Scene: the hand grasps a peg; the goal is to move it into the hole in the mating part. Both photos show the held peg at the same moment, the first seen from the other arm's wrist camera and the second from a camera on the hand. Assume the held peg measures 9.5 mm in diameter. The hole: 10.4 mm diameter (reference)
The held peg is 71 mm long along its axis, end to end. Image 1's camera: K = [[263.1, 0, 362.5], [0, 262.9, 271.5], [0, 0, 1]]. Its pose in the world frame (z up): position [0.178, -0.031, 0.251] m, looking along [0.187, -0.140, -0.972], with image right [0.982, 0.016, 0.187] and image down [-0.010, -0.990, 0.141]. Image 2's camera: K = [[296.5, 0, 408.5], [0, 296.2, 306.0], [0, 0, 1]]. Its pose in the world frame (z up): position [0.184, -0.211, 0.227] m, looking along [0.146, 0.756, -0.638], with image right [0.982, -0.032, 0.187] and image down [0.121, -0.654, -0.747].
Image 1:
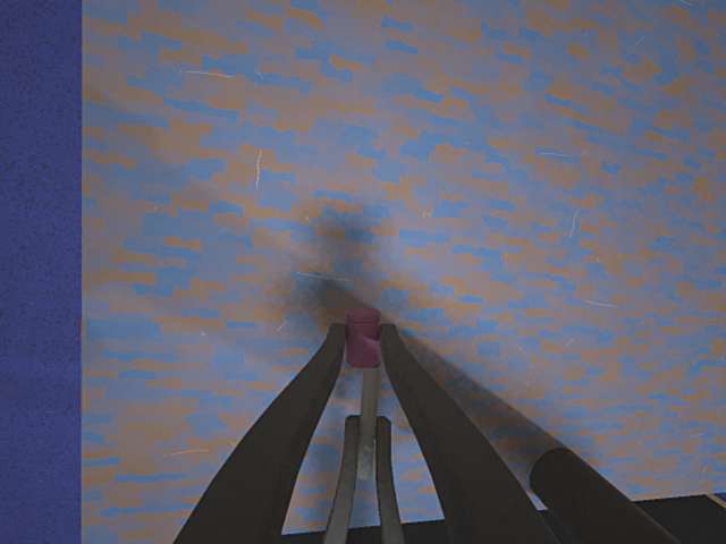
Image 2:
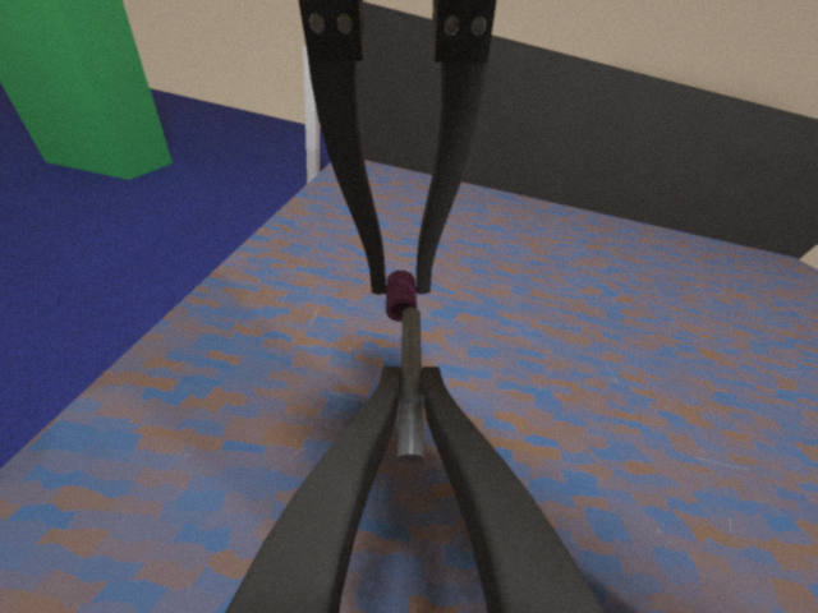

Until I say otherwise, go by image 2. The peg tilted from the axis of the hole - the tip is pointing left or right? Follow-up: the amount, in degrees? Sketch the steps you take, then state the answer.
Tip at (411, 313)
50 mm back along its center line: (411, 404)
If it were straight, that would be at (416, 398)
The difference has a component of 5.9 px left
At about 2.51 px/mm, that's 5.9 / 2.51 = 2.4 mm
Its back end leans asin(2.4 / 50) = 3° that way, so its tip points right
Final answer: Right, 3°

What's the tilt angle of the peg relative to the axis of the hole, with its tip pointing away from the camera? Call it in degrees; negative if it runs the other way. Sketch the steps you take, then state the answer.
Tip at (411, 313)
50 mm back along its center line: (411, 404)
If it were straight, that would be at (416, 398)
The difference has a component of 6.6 px away from the camera
At about 1.4 px/mm, that's 6.6 / 1.4 = 4.7 mm
Its back end leans asin(4.7 / 50) = 5° that way, so its tip points toward the camera
Final answer: -5

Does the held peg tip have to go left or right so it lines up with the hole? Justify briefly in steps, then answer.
Tip at (411, 313), hole at (401, 310)
Gap along the axis ≈ 1.4 mm
Pushed straight in, it lands at (411, 312)
Its miss has a component of 9.9 px right
Scale that way ≈ 1.91 px/mm
Offset = 9.9 / 1.91 = 5.2 mm
Final answer: Left
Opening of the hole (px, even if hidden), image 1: (362, 360)
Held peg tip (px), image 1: (372, 362)
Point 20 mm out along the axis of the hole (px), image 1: (361, 396)
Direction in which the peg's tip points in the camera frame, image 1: [0.06, -0.97, -0.22]
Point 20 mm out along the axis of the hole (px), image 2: (402, 338)
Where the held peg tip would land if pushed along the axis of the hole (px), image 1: (372, 359)

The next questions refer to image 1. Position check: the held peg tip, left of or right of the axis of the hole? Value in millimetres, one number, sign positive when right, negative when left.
5.2

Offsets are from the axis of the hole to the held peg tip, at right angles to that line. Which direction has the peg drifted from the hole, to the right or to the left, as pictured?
It has drifted to the right.
